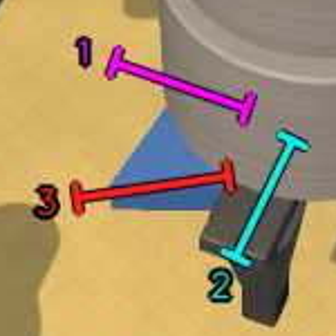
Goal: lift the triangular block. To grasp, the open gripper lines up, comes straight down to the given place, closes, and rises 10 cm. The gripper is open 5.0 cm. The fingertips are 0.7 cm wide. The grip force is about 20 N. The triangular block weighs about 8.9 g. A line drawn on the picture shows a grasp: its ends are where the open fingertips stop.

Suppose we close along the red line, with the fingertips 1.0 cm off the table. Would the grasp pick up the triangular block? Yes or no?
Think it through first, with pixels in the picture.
Open fingertips: (77, 198) and (228, 176)
Way in: clear.
The fingers overlap it by 0.4 cm from their tips.
Width at the pads: 3.6 cm
Once gripped, the pads press on it about 5° from head-on.
Weight: about 8.9 g
Center of mass: (171, 167), 0.9 cm horizontally from the middle of where it's gripped
The pads can hold that.
Answer: Yes
